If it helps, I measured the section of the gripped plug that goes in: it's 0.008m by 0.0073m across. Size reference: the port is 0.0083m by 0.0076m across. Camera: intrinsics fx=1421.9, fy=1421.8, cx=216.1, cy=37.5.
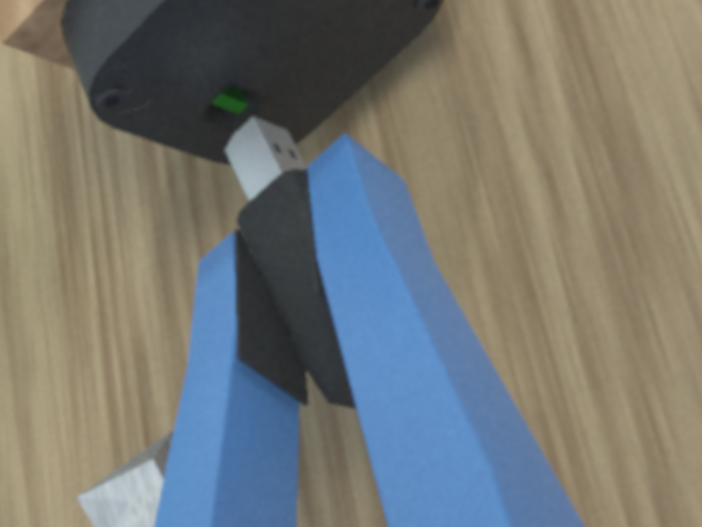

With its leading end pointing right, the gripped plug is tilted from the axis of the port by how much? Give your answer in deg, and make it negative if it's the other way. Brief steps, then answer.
Leading end at (253, 138)
20 mm back along its center line: (306, 244)
If it were straight, that would be at (305, 245)
The difference has a component of 1.3 px right
At about 7.19 px/mm, that's 1.3 / 7.19 = 0.2 mm
Its rear end leans asin(0.2 / 20) = 1° that way, so its leading end points left
Final answer: -1
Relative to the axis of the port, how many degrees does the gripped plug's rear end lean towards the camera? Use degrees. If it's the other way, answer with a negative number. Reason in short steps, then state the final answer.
If it were straight, the gripped plug would be seen about 56° from end-on
It's seen about 56° from end-on
Its rear end leans 56 - 56 = 0°
Final answer: 0
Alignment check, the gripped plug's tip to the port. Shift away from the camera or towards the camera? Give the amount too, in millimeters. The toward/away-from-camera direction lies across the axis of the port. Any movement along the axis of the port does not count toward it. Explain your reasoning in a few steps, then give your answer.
Leading end at (253, 138), port at (231, 107)
Gap along the axis ≈ 5.7 mm
Pushed straight in, it lands at (239, 109)
Its miss has a component of 5.2 px away from the camera
Scale that way ≈ 3.87 px/mm
Offset = 5.2 / 3.87 = 1.3 mm
Final answer: 1.3 mm towards
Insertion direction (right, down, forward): [-0.35, -0.70, 0.62]
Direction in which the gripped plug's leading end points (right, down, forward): [-0.35, -0.70, 0.62]
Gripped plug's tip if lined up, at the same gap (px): (245, 136)
